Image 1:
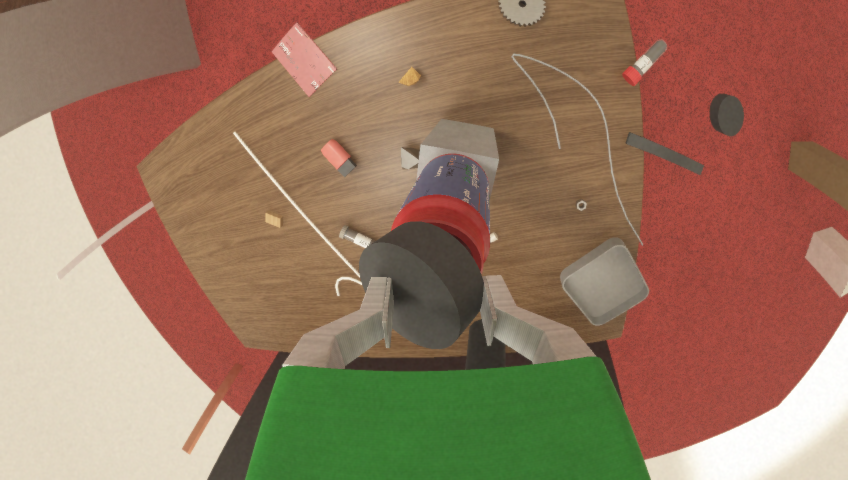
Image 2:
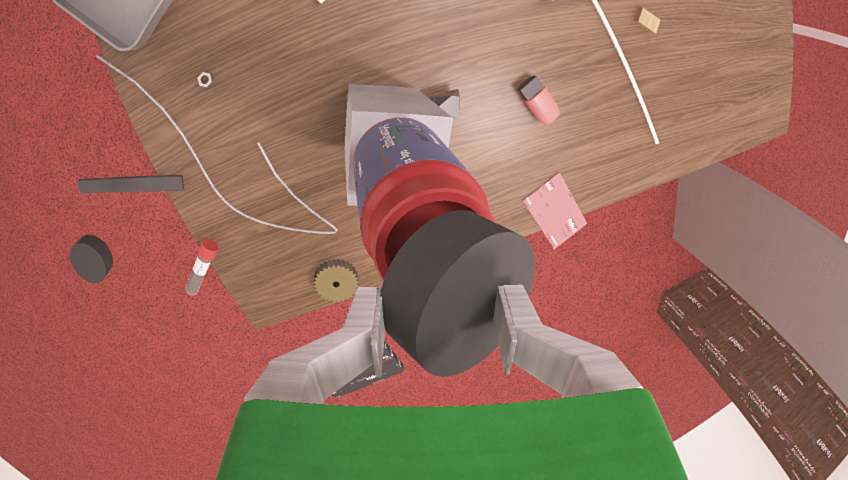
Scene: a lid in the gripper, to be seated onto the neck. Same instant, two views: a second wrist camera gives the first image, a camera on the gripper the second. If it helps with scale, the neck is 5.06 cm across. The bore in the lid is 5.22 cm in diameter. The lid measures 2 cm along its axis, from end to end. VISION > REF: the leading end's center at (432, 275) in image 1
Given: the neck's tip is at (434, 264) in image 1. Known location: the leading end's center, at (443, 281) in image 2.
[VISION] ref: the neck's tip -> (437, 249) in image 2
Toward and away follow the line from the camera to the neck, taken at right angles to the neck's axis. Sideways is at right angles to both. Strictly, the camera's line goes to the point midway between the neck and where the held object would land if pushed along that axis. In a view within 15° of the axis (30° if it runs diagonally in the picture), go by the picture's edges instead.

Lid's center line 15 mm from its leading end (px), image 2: (471, 301)
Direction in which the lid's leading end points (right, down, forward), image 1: [0.59, -0.45, 0.67]
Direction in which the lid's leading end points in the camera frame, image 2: [-0.61, -0.38, 0.69]
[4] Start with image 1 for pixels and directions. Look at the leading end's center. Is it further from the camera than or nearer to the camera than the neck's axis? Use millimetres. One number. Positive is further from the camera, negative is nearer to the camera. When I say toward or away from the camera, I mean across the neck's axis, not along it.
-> -4.8
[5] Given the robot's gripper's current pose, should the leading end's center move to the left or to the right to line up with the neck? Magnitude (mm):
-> 0.5 mm left
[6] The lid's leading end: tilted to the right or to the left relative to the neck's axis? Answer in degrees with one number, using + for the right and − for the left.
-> 25
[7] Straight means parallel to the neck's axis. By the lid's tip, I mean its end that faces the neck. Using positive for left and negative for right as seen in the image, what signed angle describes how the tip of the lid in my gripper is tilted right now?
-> -25°
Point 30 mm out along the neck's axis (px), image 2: (458, 297)
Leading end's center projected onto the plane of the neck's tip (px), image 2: (434, 259)
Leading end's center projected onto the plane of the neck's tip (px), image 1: (436, 257)
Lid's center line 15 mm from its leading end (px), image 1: (412, 293)
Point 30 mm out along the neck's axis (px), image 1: (423, 304)
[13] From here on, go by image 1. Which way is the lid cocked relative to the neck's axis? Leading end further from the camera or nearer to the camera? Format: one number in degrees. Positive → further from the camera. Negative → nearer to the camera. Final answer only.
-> -7
